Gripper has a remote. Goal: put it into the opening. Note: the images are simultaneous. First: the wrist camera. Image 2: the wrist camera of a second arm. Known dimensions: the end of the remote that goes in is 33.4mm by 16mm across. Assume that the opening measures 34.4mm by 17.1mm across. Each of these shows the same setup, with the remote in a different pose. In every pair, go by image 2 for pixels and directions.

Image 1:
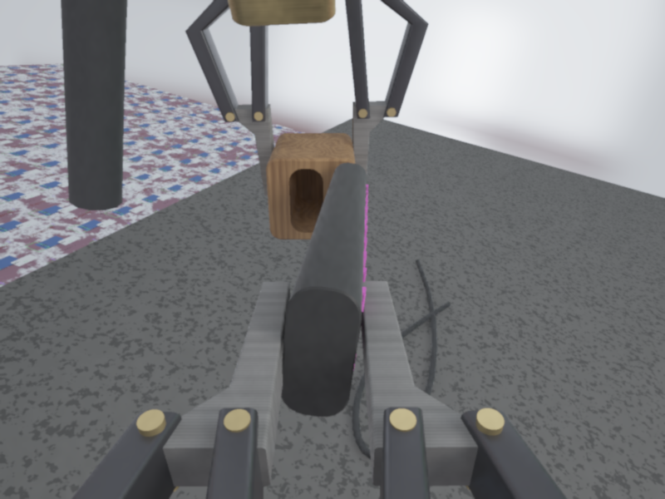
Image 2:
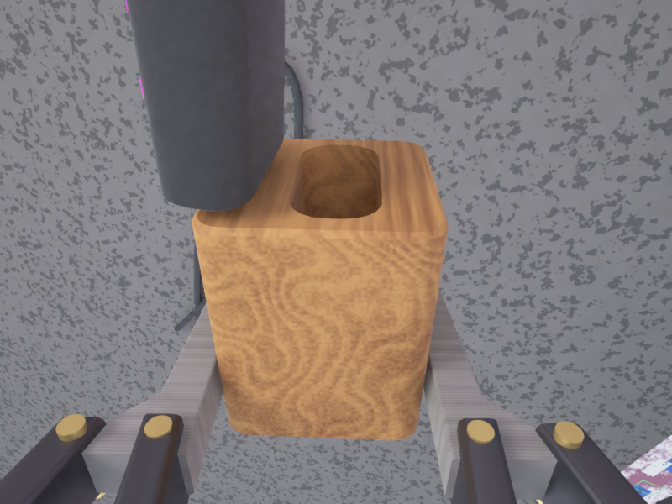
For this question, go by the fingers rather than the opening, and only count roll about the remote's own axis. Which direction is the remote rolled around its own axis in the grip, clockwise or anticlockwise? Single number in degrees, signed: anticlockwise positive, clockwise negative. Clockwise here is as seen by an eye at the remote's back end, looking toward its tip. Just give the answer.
-7
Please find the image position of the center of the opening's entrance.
(337, 176)

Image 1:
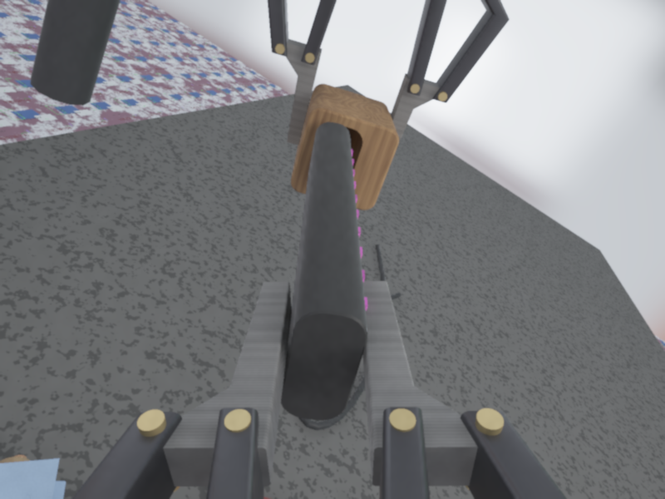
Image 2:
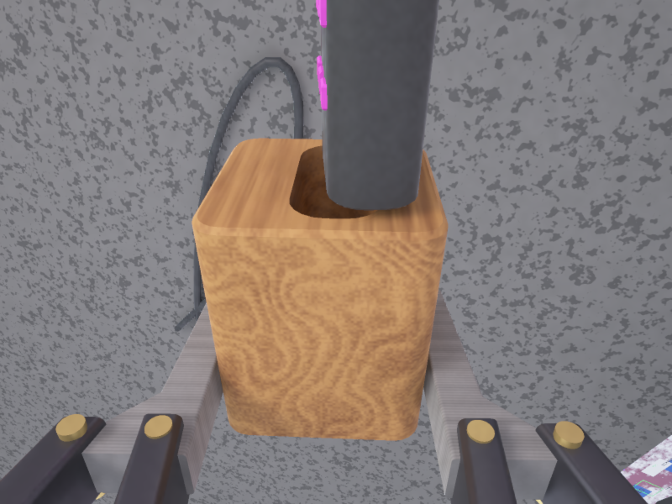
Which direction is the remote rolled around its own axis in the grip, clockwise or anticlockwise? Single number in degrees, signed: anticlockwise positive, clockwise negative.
-12
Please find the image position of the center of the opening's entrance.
(337, 176)

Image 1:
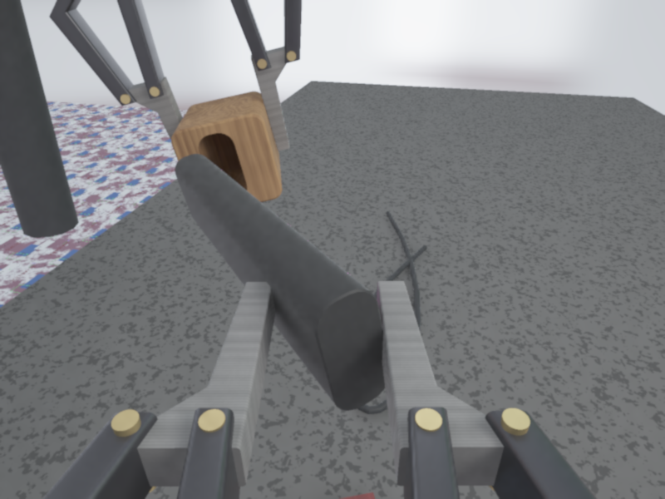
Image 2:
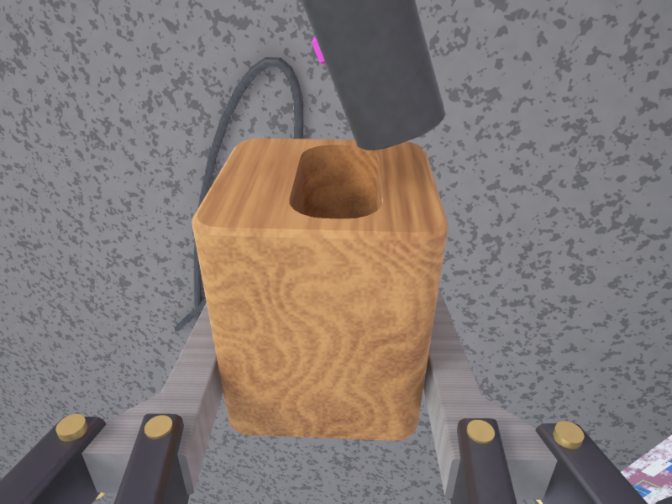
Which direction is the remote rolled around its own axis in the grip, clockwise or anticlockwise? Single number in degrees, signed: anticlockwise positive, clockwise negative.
12
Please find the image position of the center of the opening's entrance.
(337, 176)

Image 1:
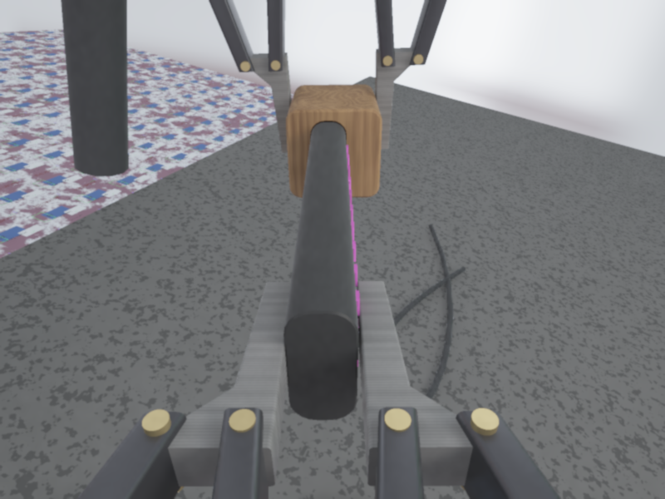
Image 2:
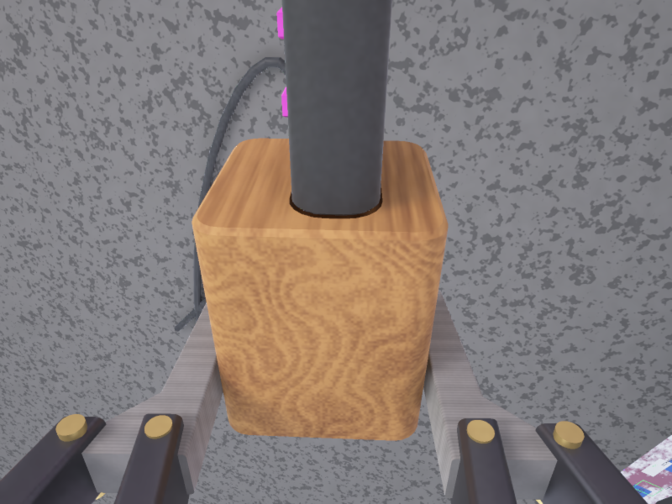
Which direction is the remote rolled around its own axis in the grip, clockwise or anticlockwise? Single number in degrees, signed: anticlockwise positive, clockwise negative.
0
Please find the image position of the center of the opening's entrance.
(337, 176)

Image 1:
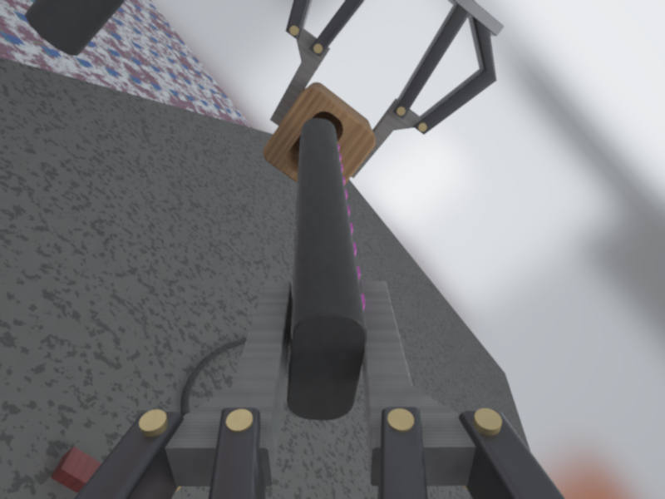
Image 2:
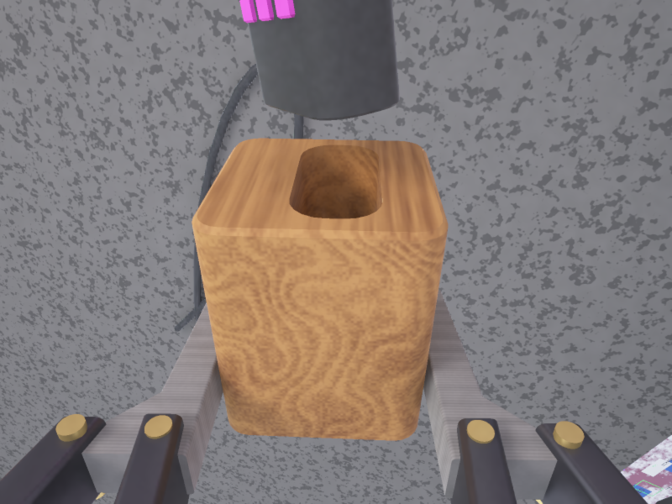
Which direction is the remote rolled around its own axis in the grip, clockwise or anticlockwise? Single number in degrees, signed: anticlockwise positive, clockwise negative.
-7
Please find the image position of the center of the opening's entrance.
(337, 176)
